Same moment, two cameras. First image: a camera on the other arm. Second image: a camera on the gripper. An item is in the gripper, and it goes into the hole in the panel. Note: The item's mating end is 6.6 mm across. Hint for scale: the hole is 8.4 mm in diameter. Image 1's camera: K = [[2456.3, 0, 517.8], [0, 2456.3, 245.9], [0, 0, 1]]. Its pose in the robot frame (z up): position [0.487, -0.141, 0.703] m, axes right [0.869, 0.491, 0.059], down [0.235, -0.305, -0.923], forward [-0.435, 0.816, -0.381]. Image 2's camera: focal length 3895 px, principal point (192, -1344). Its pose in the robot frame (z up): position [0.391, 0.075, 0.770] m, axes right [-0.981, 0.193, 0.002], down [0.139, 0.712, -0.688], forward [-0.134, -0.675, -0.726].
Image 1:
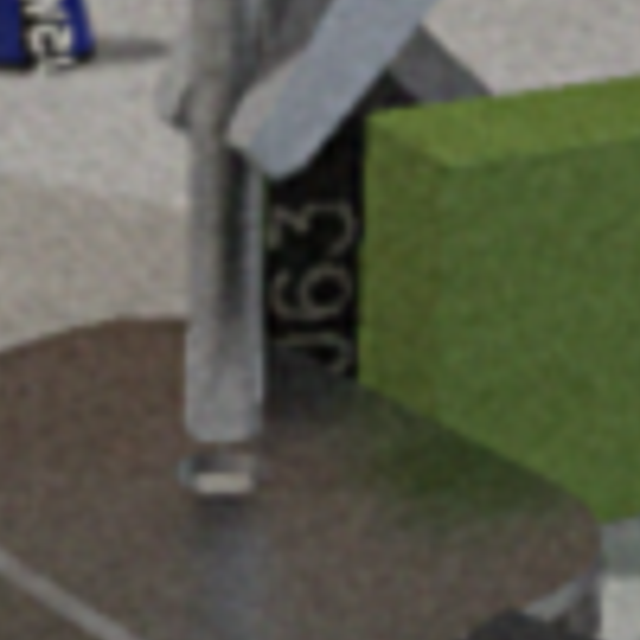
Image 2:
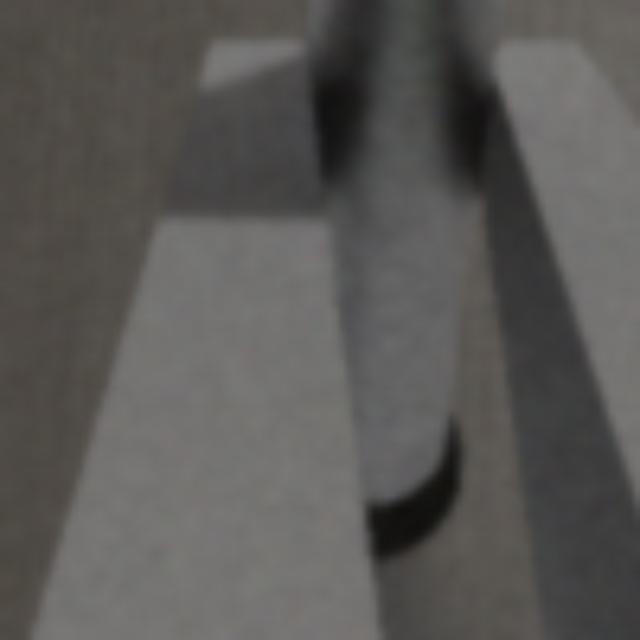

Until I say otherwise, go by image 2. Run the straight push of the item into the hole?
Yes. It's lined up and straight, so slide it straight in.
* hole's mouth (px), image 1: (222, 470)
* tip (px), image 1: (223, 426)
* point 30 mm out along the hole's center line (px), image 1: (226, 159)
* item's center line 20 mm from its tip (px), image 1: (226, 219)
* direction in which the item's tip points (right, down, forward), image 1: [-0.06, 0.92, 0.38]
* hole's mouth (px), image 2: (364, 455)
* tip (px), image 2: (368, 419)
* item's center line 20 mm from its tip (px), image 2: (385, 228)
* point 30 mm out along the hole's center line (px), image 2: (392, 166)
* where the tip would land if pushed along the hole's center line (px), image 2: (364, 457)
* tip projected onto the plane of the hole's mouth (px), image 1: (222, 470)
